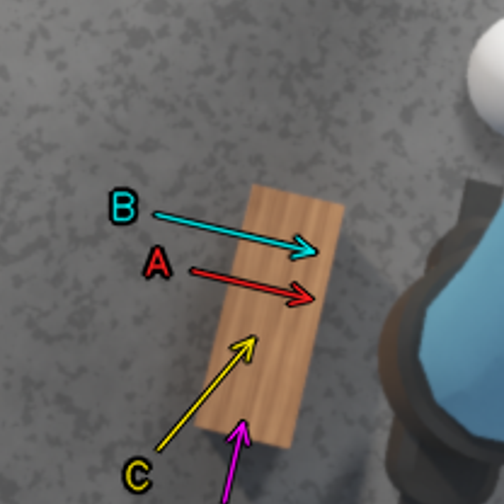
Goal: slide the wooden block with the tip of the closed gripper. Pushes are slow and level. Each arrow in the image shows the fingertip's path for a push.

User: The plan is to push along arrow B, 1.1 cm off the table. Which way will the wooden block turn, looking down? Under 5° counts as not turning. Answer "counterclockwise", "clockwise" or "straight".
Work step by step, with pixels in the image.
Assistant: The push goes from [155, 214] to [313, 251].
In the image, it goes mostly right.
The center of mass is at [269, 318].
The push's line passes above the center of mass.
Pushing right, above the center of mass, turns it clockwise.
Answer: clockwise
